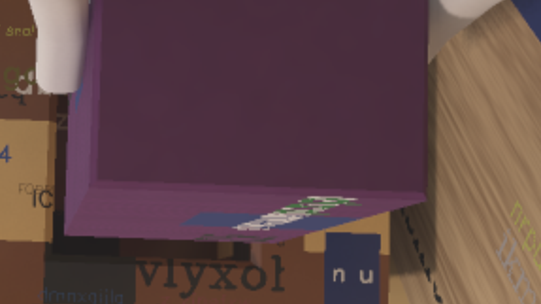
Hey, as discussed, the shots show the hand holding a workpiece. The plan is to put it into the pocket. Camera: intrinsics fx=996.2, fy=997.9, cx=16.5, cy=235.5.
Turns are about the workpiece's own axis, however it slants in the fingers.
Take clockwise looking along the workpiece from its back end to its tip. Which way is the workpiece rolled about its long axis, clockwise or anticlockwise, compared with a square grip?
clockwise

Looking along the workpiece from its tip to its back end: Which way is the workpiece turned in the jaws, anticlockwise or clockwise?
anticlockwise

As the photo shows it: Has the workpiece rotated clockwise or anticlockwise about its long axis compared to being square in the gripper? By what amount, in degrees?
clockwise, 2°
